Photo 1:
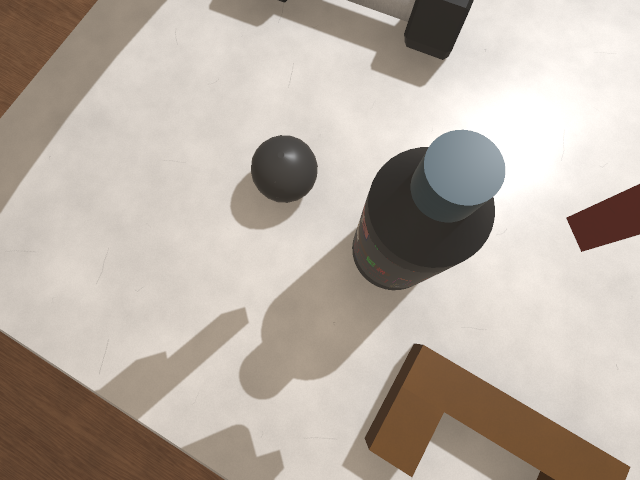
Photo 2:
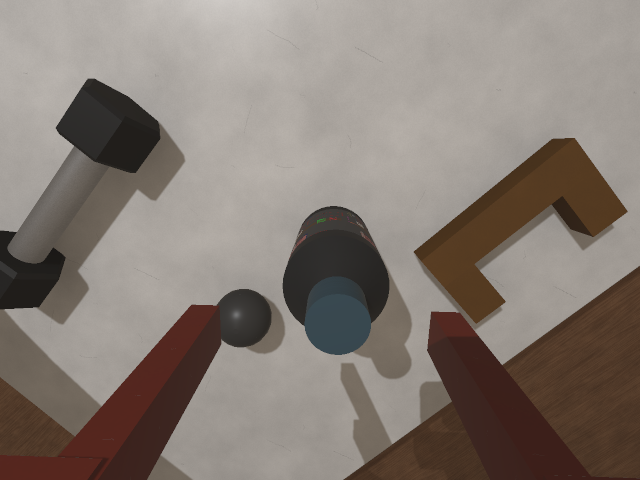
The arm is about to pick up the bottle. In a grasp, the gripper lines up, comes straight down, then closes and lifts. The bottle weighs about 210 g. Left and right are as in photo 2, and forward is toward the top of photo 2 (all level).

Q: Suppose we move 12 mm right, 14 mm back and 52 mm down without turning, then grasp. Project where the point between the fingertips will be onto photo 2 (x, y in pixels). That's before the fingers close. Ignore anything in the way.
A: (349, 303)

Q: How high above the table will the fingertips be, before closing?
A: 119 mm

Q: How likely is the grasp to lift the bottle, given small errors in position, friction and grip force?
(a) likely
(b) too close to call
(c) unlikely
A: a
